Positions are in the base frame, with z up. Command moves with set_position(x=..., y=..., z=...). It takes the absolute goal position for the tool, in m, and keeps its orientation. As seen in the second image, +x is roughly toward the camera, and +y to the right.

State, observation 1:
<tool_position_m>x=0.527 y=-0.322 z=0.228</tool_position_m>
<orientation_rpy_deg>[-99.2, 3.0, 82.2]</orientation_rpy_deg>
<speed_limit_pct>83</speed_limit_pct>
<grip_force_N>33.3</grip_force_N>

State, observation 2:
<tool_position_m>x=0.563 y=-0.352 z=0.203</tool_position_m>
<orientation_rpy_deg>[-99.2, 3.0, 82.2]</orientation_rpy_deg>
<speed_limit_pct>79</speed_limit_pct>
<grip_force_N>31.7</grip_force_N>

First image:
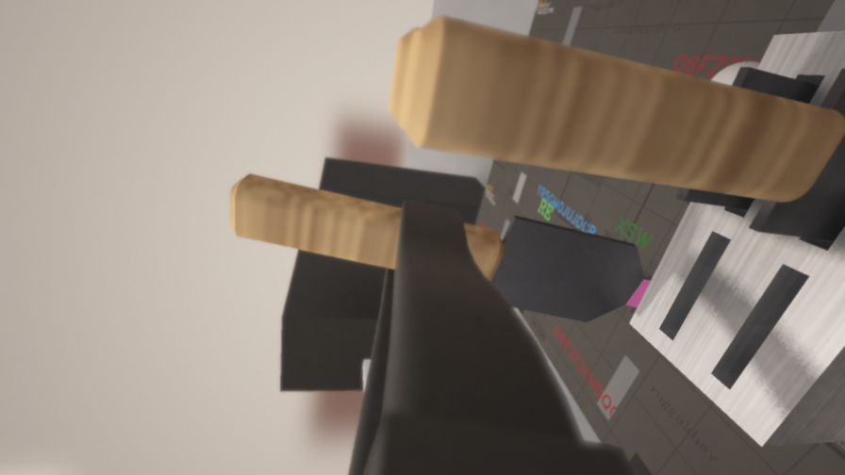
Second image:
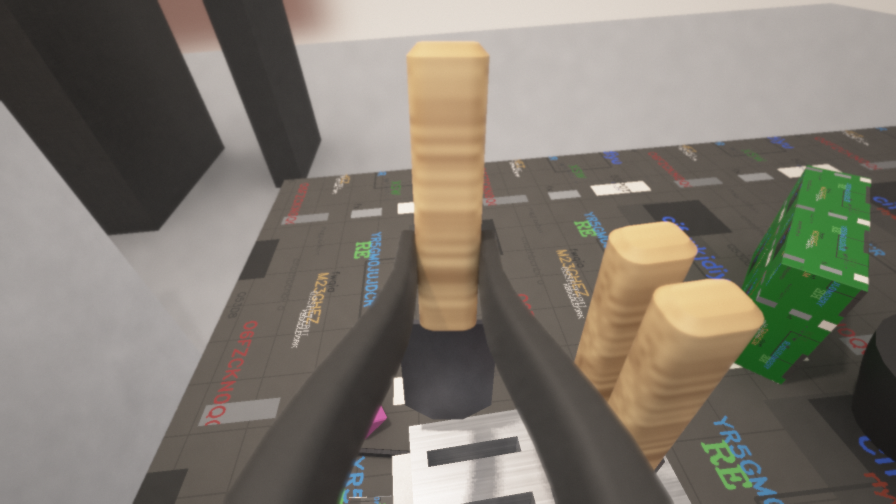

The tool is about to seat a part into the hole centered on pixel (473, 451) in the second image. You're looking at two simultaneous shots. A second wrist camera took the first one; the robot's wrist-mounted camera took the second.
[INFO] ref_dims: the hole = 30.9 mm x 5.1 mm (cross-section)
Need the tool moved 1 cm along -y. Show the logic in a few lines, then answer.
Now at x=0.563 y=-0.352 z=0.203
Move by x=0.000 y=-0.010 z=0.000
x: 0.563 + 0.000 = 0.563
y: -0.352 - 0.010 = -0.362
z: 0.203 + 0.000 = 0.203
So: set_position(x=0.563, y=-0.362, z=0.203)

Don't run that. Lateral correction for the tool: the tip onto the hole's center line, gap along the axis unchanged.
set_position(x=0.572, y=-0.345, z=0.203)

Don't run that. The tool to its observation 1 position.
set_position(x=0.527, y=-0.322, z=0.228)
